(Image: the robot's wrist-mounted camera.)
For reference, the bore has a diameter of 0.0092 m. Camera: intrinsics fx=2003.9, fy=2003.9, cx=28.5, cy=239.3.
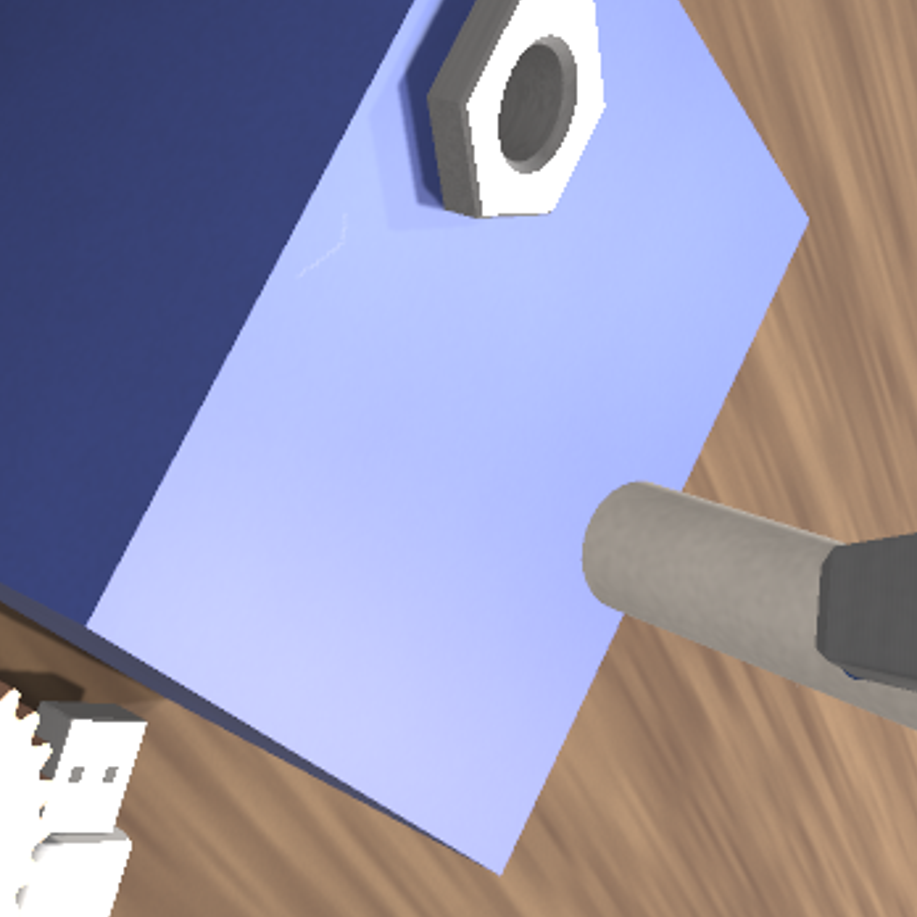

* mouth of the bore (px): (539, 105)
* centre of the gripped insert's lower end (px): (632, 545)
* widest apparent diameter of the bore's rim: 122 px
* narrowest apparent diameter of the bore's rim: 63 px
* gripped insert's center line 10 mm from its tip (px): (748, 586)
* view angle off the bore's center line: 59 degrees
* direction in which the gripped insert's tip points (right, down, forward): [-0.44, -0.12, 0.89]
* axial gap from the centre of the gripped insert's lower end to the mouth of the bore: 21.4 mm
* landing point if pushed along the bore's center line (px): (371, 446)
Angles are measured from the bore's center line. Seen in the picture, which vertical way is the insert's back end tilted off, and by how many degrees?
Up, 3°
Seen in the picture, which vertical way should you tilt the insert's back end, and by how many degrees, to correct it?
Down, 3°
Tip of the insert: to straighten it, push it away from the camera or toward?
Toward
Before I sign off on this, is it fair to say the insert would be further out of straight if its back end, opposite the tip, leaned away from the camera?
No
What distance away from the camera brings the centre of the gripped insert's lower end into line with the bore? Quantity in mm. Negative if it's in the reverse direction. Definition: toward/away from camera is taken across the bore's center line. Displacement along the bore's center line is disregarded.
8.5
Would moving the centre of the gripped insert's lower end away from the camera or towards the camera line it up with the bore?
away
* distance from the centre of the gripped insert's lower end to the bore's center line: 29.2 mm
